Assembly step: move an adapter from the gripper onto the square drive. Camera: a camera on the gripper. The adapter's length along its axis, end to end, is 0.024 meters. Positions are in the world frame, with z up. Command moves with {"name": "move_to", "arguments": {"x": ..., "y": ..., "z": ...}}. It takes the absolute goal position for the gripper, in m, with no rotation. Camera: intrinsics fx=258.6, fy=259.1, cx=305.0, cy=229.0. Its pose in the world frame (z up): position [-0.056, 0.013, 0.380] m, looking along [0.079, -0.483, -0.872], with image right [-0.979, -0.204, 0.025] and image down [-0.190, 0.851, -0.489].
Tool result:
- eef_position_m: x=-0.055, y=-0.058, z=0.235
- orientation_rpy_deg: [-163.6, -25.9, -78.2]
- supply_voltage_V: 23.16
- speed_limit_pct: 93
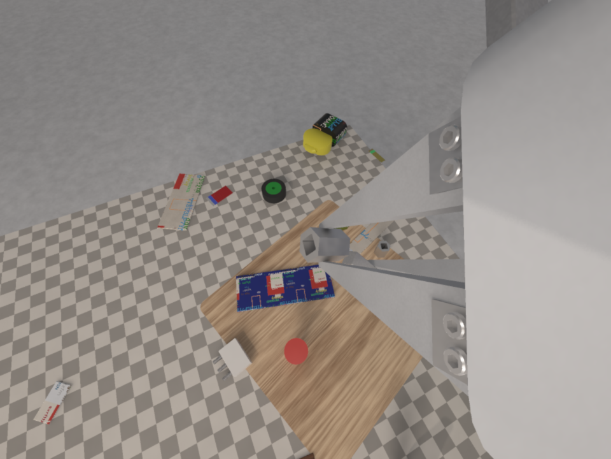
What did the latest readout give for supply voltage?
23.16 V

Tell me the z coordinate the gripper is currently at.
0.235

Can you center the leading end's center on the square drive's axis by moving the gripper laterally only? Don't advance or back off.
{"name": "move_to", "arguments": {"x": -0.053, "y": -0.058, "z": 0.232}}

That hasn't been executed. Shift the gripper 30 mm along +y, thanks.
{"name": "move_to", "arguments": {"x": -0.055, "y": -0.028, "z": 0.235}}
